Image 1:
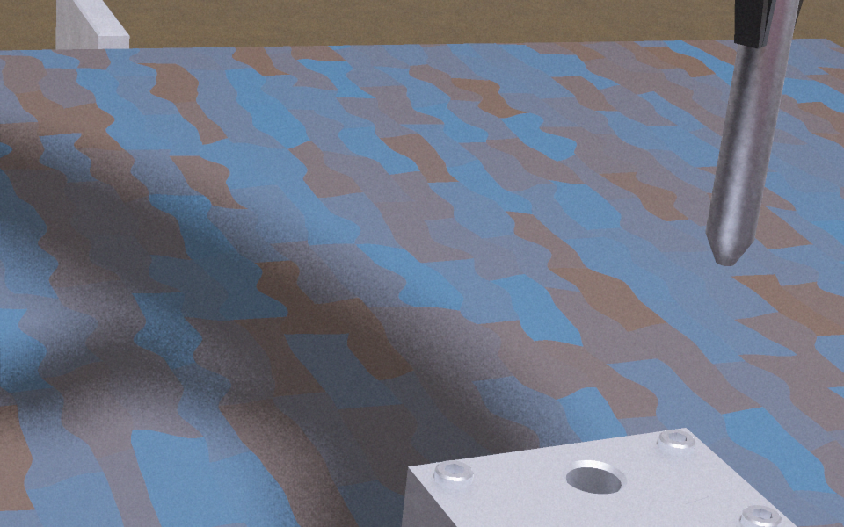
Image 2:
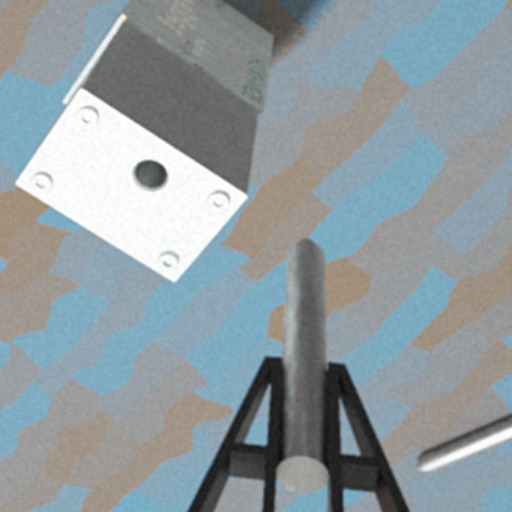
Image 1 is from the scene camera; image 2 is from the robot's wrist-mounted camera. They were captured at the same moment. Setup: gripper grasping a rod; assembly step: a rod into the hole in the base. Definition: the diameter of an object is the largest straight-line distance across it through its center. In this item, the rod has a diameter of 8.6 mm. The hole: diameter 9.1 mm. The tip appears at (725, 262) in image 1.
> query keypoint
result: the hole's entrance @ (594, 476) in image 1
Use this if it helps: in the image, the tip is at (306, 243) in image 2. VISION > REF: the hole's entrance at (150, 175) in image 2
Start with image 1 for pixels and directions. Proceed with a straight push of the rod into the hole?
Not yet. Move the rod 15.6 mm to the left and 39.3 mm toward the viewer. Then push it straight in.
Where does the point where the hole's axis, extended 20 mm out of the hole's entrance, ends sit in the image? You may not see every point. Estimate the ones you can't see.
(611, 367)
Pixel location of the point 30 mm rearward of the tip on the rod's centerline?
(754, 100)
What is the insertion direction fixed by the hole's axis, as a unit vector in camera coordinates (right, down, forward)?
[-0.10, 0.91, 0.40]
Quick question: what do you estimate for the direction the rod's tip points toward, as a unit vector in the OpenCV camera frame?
[-0.10, 0.91, 0.40]
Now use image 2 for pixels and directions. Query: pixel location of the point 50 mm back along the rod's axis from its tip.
(303, 405)
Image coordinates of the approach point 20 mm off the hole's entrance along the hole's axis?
(135, 217)
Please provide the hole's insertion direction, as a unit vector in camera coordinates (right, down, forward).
[0.11, -0.40, 0.91]
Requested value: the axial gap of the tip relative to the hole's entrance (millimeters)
25.2 mm
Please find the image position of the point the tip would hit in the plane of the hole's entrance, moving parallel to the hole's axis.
(307, 187)
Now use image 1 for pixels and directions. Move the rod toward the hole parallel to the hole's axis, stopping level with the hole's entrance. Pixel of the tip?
(702, 388)
